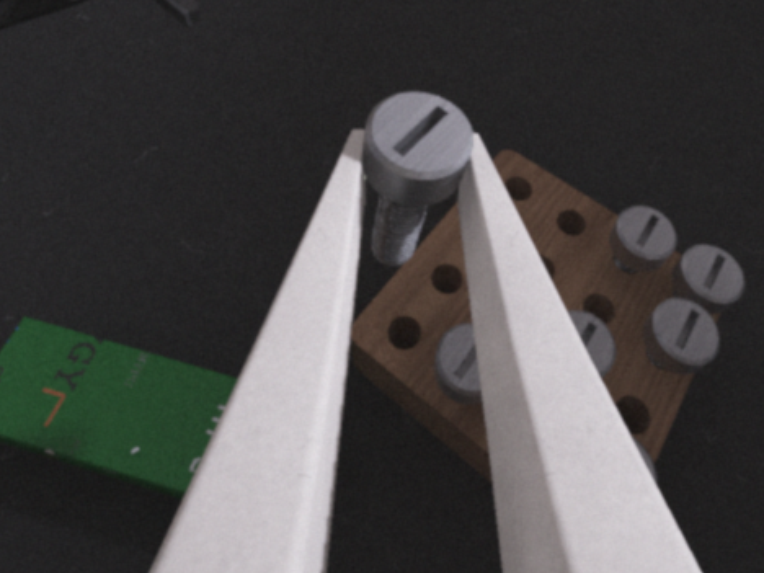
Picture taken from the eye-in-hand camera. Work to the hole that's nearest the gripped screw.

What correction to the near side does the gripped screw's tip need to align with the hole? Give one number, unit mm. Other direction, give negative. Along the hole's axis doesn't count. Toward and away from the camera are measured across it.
-2.1
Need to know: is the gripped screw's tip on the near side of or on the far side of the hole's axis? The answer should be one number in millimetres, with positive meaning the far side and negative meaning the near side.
-2.1
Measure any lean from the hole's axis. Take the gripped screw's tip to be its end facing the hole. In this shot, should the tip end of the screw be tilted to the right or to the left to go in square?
It should be tilted to the right.
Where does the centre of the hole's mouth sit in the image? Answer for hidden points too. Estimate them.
(404, 332)
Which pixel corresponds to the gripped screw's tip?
(392, 246)
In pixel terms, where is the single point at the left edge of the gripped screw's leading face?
(371, 244)
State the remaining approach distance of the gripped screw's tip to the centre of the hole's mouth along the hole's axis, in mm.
59.7 mm
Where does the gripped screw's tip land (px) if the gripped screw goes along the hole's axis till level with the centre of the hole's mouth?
(388, 338)
